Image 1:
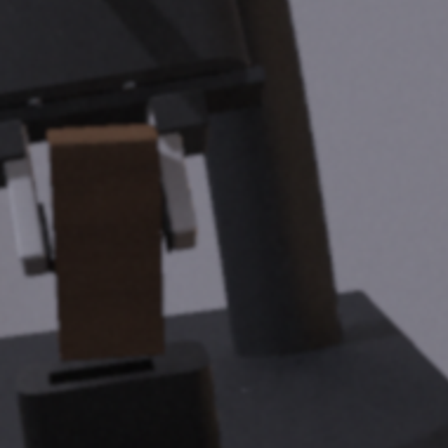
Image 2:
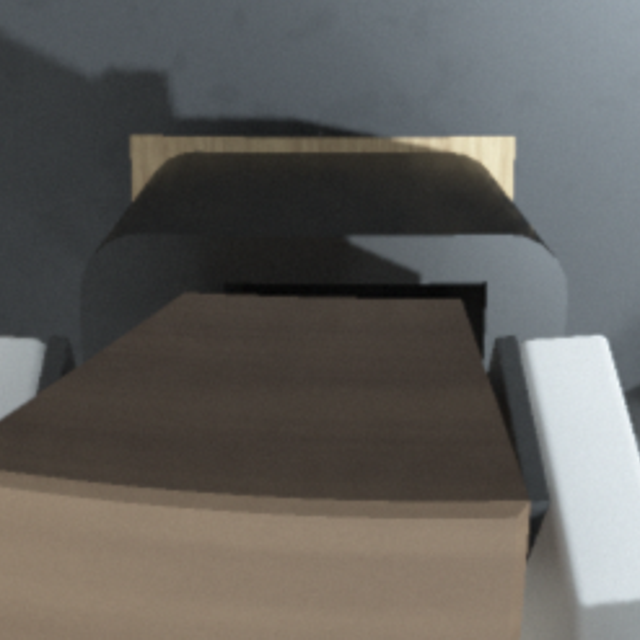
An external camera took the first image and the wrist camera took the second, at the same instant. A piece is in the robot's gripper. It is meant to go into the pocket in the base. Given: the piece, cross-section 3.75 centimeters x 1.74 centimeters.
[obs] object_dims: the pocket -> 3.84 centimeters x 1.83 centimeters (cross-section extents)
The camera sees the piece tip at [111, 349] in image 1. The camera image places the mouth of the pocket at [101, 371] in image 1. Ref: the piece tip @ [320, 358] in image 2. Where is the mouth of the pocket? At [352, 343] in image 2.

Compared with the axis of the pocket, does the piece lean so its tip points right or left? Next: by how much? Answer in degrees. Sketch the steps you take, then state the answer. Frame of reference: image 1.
Tip at [111, 349]
50 mm back along its center line: [106, 218]
If it were straight, that would be at [93, 213]
The difference has a component of 11.8 px right
At about 2.84 px/mm, that's 11.8 / 2.84 = 4.2 mm
Its tail end leans asin(4.2 / 50) = 5° that way, so its tip points left
=> Left, 5°
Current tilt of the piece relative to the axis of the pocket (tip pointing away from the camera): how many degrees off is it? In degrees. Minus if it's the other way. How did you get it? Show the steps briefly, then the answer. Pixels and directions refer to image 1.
If it were straight, the piece would be seen about 75° from end-on
It's seen about 65° from end-on
Its tail end leans 75 - 65 = 10° closer to the camera, so its tip points farther from the camera
=> 10
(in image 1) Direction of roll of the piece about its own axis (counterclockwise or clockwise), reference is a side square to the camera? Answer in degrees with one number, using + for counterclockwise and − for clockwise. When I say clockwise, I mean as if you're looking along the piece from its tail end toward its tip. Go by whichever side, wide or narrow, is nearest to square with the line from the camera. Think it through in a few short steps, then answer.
Across its tip, its midline runs from [61, 352] to [160, 345]
Square to the camera, that would run from [61, 351] to [161, 347]
So it's rolled about 3° counterclockwise
=> 3
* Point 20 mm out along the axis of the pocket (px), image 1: [94, 317]
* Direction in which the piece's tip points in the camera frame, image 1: [0.02, 0.95, 0.30]
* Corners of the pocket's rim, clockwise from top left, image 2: [217, 282], [487, 281], [481, 396], [219, 397]
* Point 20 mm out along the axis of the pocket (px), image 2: [356, 399]
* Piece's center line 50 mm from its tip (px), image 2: [276, 472]
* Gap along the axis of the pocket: 7.8 mm
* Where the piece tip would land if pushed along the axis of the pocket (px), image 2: [320, 338]
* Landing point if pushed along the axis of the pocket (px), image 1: [114, 370]
